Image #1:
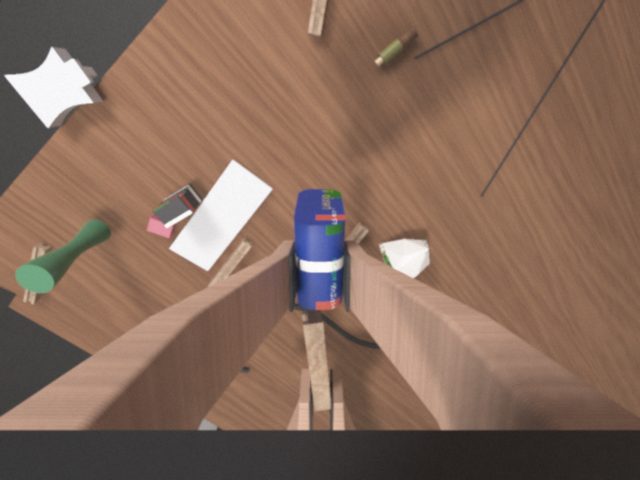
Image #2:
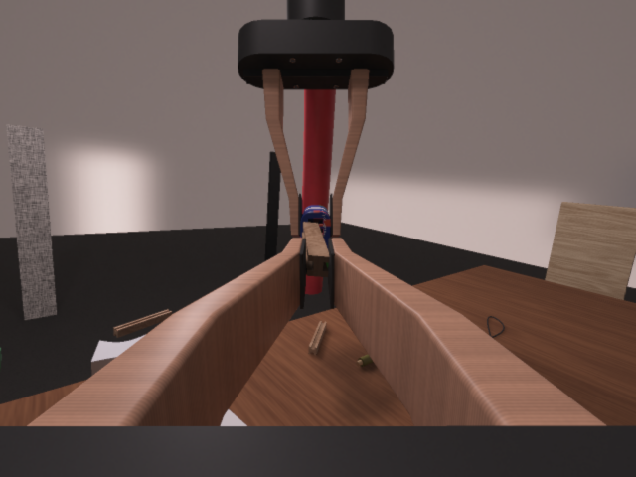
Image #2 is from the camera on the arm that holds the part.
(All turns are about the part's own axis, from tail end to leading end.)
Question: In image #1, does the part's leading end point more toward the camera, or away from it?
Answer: toward
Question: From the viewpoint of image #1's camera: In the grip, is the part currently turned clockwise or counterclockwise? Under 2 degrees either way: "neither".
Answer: counterclockwise
